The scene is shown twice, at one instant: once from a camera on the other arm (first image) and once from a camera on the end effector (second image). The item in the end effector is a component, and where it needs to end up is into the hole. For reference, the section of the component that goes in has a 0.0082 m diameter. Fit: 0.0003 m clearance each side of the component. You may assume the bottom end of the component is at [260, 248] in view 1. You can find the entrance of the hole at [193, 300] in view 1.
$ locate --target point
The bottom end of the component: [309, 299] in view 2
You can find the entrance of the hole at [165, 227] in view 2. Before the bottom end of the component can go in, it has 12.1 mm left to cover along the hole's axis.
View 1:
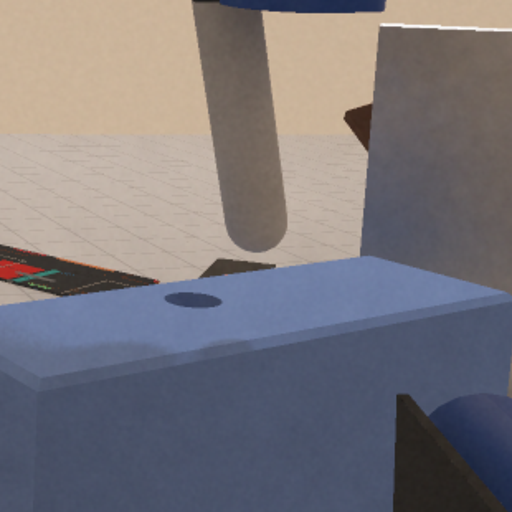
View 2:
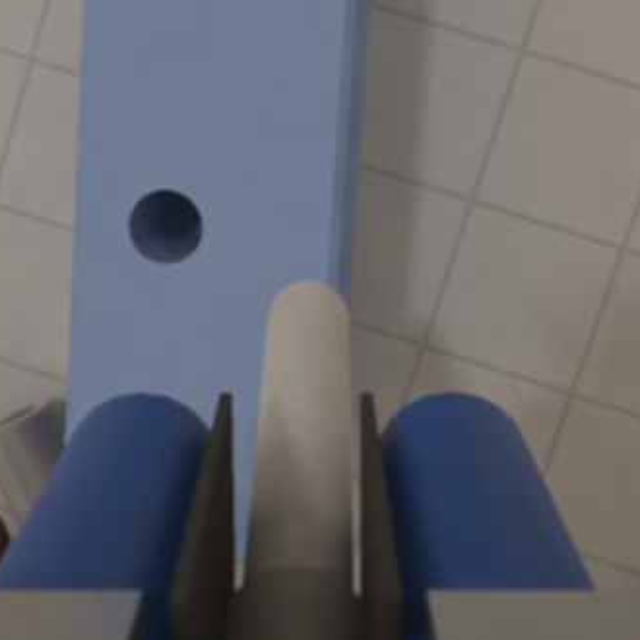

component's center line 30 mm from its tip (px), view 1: [230, 32]
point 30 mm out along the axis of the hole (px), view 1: [205, 100]
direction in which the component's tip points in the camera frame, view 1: [0.18, 0.90, 0.39]
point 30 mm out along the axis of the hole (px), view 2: [96, 278]
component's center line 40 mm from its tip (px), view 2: [297, 591]
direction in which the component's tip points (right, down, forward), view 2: [0.03, -0.42, 0.91]
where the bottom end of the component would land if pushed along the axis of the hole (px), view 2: [318, 277]
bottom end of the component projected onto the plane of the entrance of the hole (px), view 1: [253, 335]
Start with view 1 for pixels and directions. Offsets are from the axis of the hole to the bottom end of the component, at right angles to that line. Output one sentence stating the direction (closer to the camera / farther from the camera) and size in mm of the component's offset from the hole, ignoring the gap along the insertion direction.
The component is 16.2 mm closer to the camera.
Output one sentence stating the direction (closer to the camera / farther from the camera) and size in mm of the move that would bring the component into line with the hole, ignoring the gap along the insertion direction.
Move it 16.2 mm farther from the camera.
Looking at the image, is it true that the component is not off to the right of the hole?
No
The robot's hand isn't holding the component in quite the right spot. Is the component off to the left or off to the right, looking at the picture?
It's off to the right.
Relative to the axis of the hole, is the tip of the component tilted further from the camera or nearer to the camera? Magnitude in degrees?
further, 16.5°
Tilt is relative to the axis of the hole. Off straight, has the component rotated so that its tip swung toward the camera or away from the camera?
Away from the camera
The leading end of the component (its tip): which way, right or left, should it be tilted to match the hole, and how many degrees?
Left, 10.8°
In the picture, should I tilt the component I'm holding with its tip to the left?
Yes
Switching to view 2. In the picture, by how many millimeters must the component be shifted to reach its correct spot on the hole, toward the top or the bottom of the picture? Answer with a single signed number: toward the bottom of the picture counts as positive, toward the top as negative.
-5.6 mm
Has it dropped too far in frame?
Yes
